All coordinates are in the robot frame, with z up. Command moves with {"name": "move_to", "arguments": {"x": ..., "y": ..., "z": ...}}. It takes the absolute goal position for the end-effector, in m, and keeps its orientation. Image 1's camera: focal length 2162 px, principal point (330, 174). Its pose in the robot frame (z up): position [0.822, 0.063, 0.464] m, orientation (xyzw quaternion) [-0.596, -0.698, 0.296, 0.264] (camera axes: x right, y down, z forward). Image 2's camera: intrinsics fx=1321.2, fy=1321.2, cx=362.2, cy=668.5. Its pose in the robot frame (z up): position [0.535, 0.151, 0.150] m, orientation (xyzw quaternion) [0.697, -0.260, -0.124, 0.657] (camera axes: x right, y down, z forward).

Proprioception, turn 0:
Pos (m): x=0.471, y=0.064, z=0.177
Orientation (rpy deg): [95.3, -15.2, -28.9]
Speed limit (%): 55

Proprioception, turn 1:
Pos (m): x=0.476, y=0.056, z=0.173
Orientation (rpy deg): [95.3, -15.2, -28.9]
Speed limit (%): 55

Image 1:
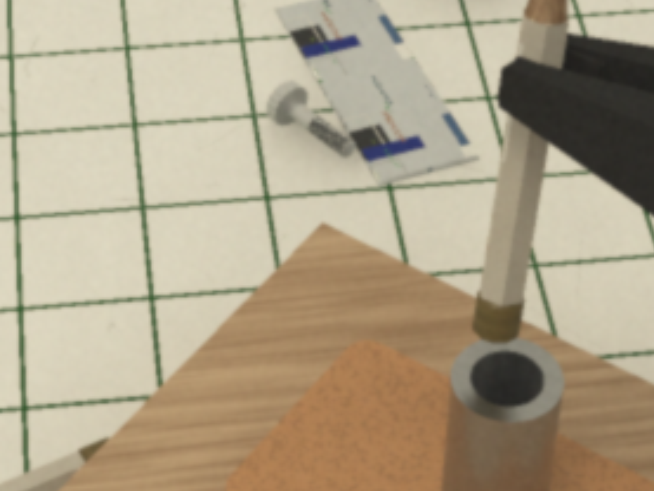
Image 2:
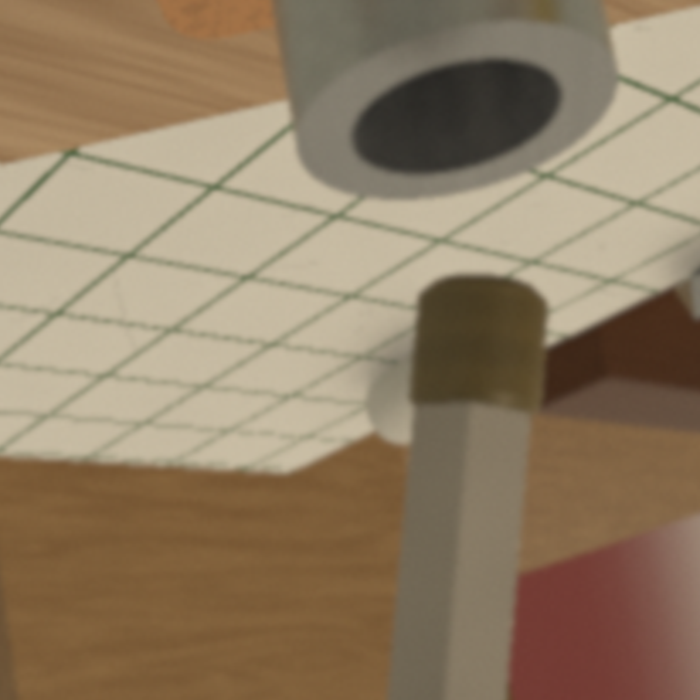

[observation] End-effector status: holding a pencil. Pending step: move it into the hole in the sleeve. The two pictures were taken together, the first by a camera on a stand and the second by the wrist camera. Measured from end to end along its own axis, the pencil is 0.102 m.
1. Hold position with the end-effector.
{"name": "move_to", "arguments": {"x": 0.476, "y": 0.056, "z": 0.173}}
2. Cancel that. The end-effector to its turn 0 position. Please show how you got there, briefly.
Now at x=0.476, y=0.056, z=0.173
Move by x=-0.005, y=0.008, z=0.004
x: 0.476 - 0.005 = 0.471
y: 0.056 + 0.008 = 0.064
z: 0.173 + 0.004 = 0.177
Final answer: {"name": "move_to", "arguments": {"x": 0.471, "y": 0.064, "z": 0.177}}
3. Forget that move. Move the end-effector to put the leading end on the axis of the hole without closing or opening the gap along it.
{"name": "move_to", "arguments": {"x": 0.478, "y": 0.060, "z": 0.173}}
